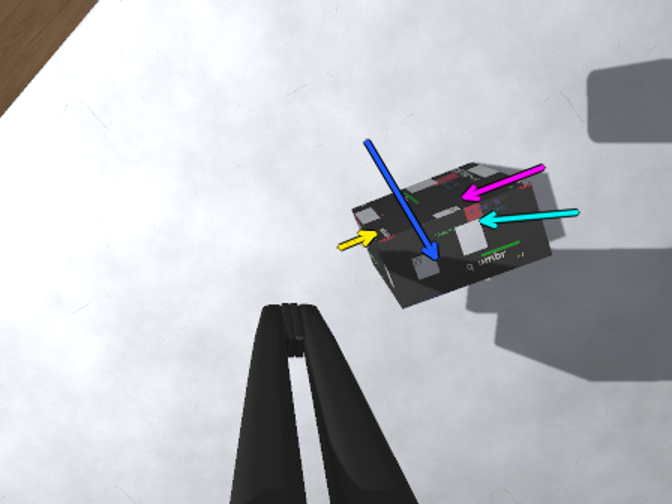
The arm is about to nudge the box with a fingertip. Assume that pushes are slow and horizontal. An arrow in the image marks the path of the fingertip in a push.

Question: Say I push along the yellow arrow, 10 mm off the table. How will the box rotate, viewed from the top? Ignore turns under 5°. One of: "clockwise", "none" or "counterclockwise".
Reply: none
